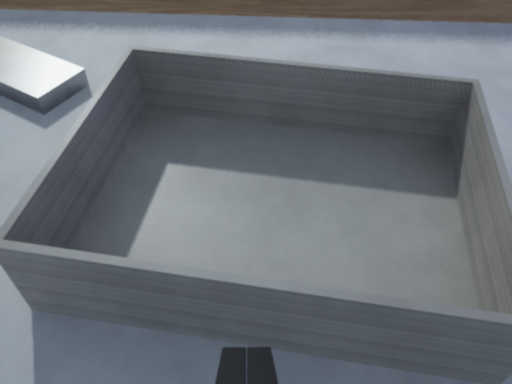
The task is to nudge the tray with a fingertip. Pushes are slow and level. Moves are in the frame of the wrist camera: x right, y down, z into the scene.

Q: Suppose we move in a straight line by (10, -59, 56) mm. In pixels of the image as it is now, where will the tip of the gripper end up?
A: (270, 197)

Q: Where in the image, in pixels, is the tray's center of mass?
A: (277, 194)

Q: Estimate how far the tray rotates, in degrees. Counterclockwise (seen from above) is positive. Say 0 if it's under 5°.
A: 0
